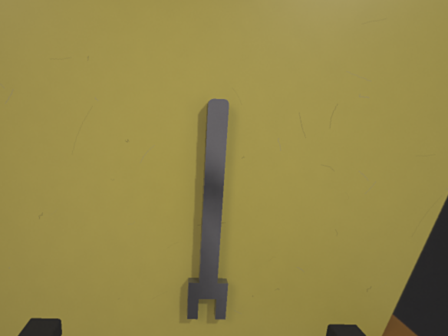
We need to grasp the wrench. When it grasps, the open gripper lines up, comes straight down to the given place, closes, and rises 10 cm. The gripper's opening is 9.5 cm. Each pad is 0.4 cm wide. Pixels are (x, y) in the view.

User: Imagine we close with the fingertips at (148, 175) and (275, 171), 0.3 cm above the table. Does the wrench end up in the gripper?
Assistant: Yes.
